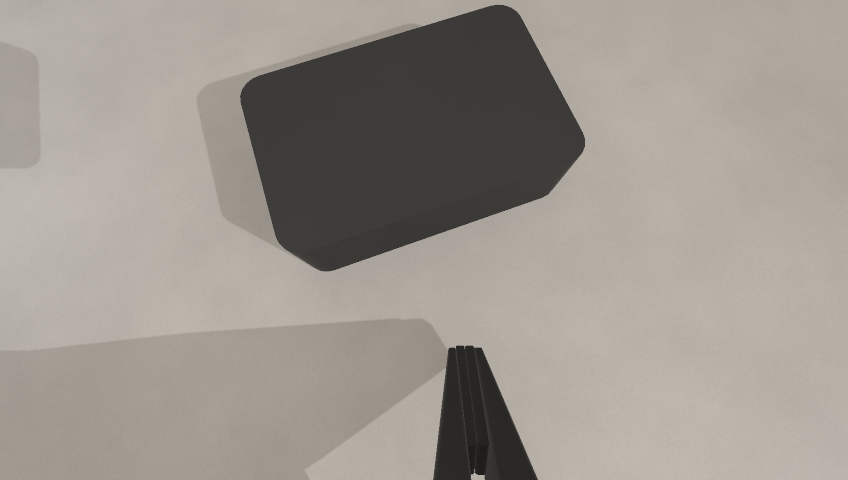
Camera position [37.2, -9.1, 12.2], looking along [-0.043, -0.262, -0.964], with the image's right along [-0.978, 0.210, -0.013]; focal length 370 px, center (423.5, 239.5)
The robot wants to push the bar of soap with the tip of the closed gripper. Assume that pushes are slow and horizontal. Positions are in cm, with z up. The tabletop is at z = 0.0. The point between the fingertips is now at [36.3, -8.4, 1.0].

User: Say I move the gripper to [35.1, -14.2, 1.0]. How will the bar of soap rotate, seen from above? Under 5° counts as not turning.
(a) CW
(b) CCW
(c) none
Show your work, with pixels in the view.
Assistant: The push goes from [463, 359] to [456, 171].
In the view, it goes mostly up.
The center of mass is at [410, 140]. Projected to the push's height, it's at [411, 146].
The push's line passes right of the center of mass.
Pushing up, right of the center of mass, turns it counterclockwise.
Answer: b
